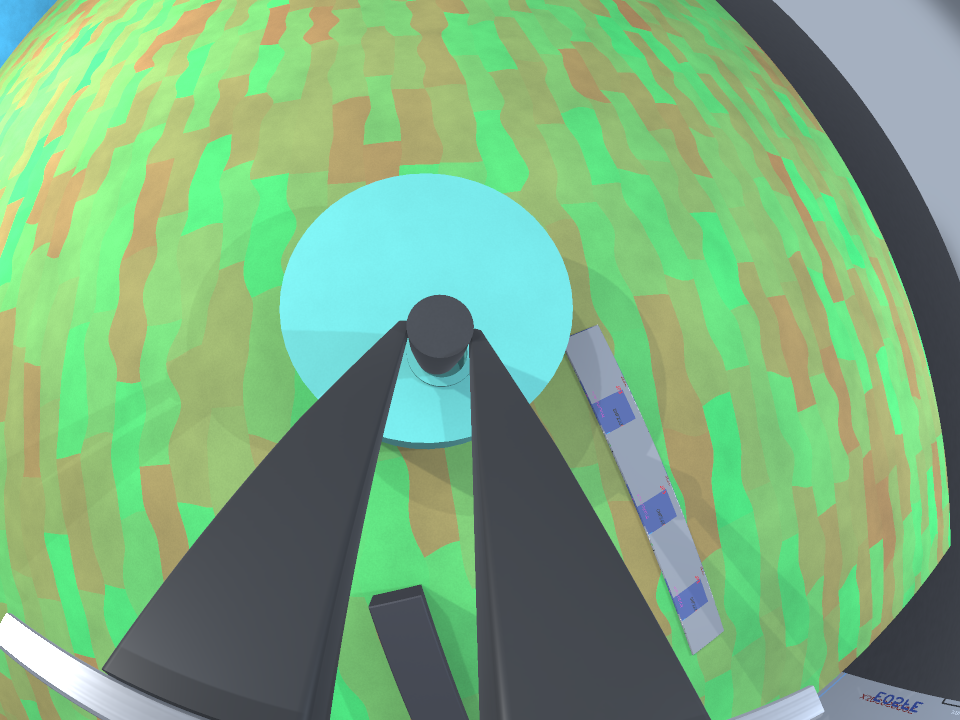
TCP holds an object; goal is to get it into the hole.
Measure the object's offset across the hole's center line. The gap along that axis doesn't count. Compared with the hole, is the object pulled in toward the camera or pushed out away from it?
Pulled in

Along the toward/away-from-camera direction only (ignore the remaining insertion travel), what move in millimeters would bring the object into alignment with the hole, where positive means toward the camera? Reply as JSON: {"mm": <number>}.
{"mm": -2}

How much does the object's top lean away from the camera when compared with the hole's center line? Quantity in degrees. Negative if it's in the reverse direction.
0

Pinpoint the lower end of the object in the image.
(436, 354)

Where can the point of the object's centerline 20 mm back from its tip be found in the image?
(438, 336)

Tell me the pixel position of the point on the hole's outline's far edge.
(445, 328)

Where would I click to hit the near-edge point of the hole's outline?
(437, 377)

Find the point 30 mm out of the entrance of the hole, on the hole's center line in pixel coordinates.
(446, 323)

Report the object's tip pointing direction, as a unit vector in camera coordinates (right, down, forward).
[-0.12, 0.27, 0.96]

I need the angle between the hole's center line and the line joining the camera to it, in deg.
17

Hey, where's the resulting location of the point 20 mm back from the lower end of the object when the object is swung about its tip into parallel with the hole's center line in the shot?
(439, 336)

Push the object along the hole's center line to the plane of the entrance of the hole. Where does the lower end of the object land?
(436, 355)

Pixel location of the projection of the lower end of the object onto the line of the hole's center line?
(441, 350)

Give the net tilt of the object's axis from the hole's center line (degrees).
0
